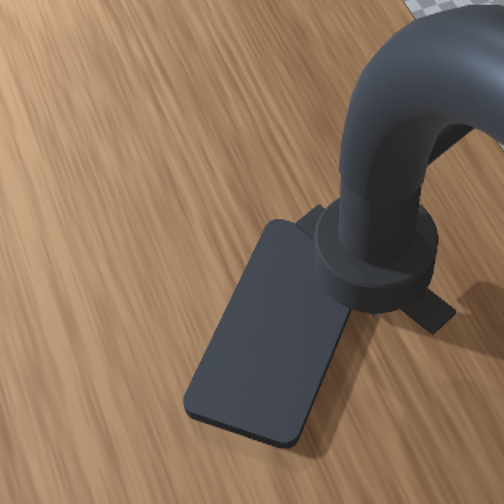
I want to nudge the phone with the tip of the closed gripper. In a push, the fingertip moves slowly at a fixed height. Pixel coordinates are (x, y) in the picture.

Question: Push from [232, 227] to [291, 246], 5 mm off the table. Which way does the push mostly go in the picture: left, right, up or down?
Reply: right

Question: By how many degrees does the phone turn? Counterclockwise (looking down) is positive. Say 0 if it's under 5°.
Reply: -15
